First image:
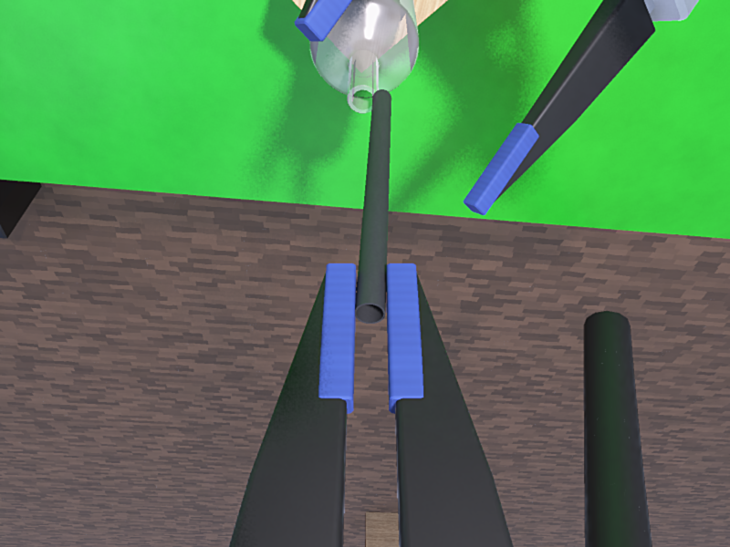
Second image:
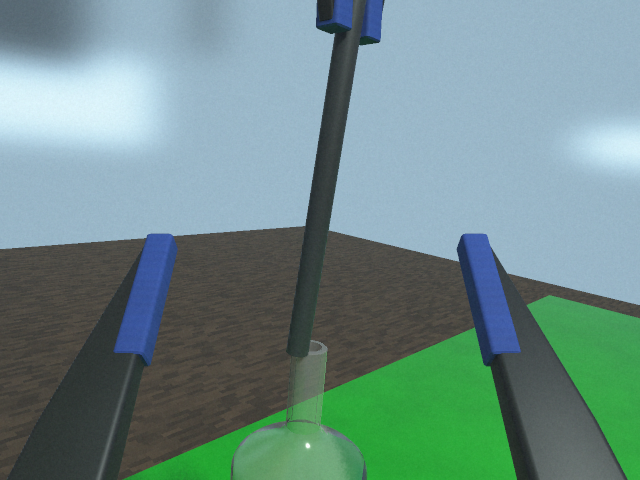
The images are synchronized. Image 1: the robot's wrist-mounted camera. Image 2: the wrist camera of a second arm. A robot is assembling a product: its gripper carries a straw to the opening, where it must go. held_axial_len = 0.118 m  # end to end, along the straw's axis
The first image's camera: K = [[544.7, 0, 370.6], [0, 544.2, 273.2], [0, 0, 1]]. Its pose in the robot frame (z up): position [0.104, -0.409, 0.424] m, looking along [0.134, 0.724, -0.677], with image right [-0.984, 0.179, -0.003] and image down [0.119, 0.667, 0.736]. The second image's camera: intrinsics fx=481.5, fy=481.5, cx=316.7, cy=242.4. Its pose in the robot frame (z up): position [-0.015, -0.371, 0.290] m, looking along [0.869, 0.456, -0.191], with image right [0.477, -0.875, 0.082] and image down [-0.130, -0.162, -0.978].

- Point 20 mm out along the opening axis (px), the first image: (362, 126)
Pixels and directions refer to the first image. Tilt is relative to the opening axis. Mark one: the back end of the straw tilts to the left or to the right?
left
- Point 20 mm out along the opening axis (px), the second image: (314, 293)
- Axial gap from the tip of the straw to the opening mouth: 0 mm
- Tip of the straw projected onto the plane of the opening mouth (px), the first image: (382, 97)
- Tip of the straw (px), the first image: (382, 98)
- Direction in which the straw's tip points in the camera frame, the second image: [-0.15, 0.97, 0.20]
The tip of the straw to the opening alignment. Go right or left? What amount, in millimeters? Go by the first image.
Left, 8 mm
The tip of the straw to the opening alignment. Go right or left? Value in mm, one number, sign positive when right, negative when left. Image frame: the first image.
-8
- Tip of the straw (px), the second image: (297, 352)
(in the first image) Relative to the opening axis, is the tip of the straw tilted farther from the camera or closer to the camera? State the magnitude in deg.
Farther, 4°
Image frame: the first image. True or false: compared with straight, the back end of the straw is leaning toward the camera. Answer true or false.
true
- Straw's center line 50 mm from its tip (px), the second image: (319, 210)
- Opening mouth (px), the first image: (362, 99)
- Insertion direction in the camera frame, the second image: [-0.08, 0.98, 0.19]
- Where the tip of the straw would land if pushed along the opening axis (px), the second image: (297, 353)
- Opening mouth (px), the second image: (309, 346)
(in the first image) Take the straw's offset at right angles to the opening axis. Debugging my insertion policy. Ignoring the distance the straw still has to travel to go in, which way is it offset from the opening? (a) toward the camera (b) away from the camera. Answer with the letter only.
a
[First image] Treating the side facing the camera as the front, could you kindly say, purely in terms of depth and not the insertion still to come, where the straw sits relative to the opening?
In front of it
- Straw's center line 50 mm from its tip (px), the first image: (378, 165)
